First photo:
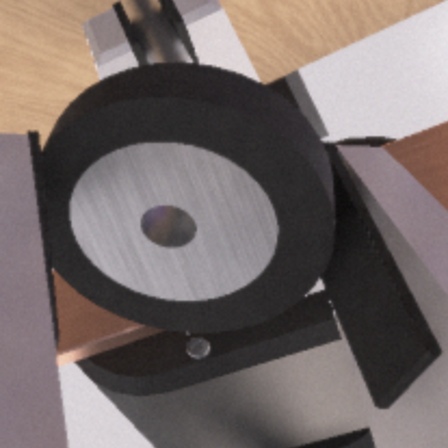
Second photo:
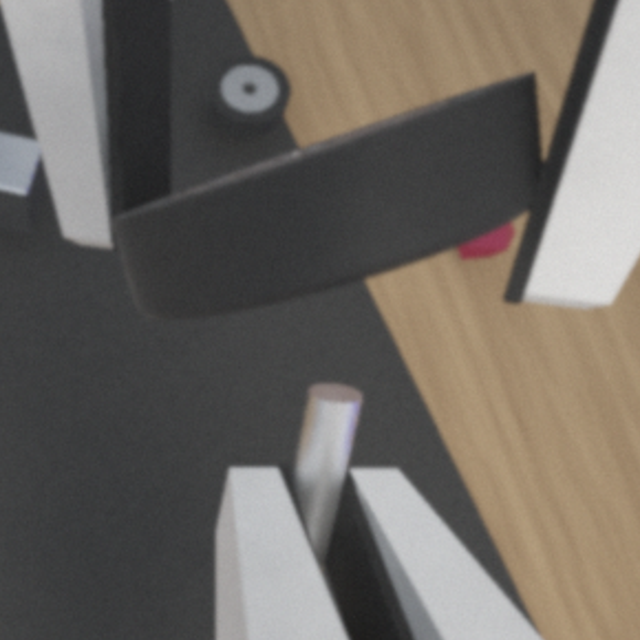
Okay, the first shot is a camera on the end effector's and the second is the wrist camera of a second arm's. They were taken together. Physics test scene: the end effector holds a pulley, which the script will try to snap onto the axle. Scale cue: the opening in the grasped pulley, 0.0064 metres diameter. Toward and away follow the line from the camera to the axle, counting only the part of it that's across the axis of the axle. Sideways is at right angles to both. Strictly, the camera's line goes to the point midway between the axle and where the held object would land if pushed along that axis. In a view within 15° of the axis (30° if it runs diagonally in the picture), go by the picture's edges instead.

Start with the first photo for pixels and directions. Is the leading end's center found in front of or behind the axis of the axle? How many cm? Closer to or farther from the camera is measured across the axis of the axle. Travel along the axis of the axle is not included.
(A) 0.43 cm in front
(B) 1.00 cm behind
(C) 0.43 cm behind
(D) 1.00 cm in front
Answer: C
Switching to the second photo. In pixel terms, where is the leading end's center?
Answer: [321, 256]
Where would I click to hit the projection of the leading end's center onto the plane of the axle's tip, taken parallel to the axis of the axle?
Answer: [294, 409]
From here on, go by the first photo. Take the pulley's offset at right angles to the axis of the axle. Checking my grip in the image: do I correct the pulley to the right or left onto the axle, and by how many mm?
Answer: Right, 5.6 mm
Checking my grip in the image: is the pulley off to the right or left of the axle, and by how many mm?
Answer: Left, 5.6 mm
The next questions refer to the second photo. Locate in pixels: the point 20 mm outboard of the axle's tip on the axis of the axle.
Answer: [376, 193]
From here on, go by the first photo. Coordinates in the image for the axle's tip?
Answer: [179, 81]
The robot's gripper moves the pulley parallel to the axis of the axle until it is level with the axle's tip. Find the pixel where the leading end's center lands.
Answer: [152, 121]
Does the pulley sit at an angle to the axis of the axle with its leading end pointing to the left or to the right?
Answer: Right
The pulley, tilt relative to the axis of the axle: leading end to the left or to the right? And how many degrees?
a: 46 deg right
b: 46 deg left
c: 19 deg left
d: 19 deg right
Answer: d
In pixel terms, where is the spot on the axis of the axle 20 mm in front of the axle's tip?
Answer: [221, 162]
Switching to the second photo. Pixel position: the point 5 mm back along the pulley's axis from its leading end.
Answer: [310, 201]
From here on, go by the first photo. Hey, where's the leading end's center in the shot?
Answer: [178, 182]
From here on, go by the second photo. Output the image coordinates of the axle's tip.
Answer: [335, 393]
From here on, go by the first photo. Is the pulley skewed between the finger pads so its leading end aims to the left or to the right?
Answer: Right
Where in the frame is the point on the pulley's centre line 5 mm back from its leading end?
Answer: [172, 206]
